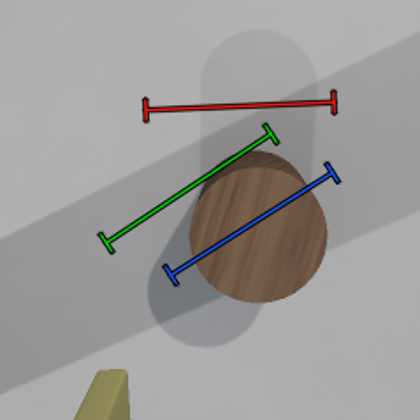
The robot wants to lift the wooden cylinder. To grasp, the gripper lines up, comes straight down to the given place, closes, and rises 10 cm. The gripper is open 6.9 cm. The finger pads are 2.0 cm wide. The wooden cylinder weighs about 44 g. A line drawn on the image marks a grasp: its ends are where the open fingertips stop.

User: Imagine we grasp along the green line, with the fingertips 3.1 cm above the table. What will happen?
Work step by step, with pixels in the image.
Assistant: Open fingertips: [106, 243] and [270, 133]
Way in: clear.
The fingers overlap it by 1.8 cm from their tips.
They meet a corner or a slope.
That's too steep for friction to hold.
Answer: It slips out as the fingers close.
